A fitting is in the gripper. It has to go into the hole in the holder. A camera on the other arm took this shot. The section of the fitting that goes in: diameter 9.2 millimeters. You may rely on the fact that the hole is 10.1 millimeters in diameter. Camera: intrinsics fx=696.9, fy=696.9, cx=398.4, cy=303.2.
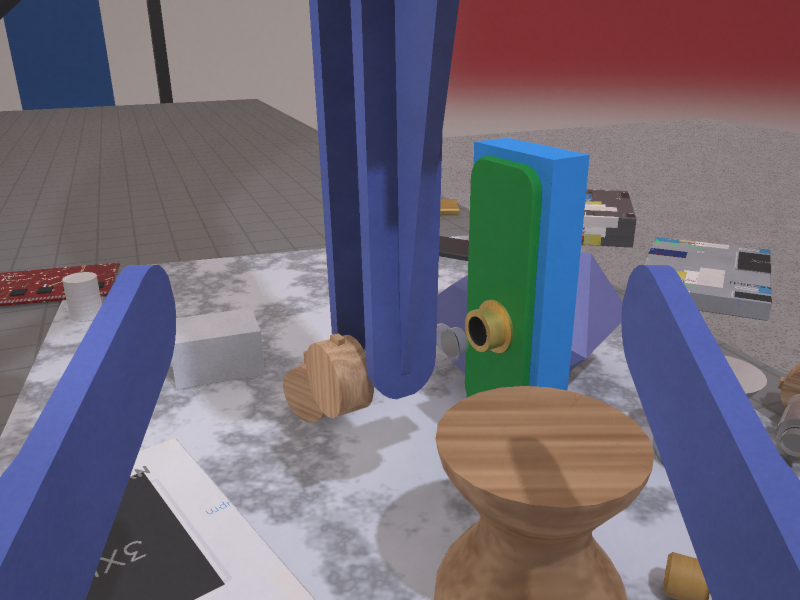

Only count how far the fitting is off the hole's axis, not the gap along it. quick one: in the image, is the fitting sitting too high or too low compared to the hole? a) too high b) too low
b
